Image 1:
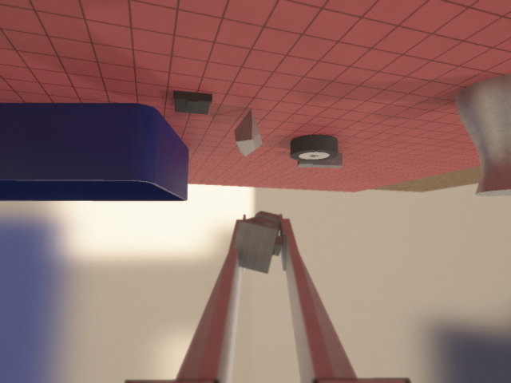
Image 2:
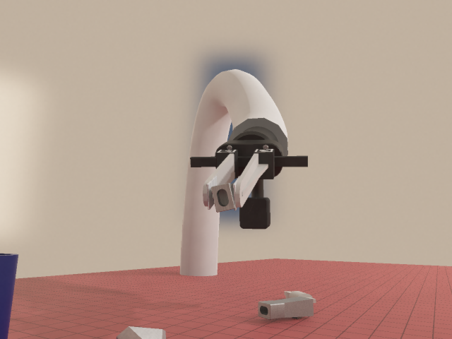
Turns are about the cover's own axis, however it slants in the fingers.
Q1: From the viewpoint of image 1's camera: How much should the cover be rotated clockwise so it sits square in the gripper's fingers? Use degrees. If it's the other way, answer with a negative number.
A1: -13.2
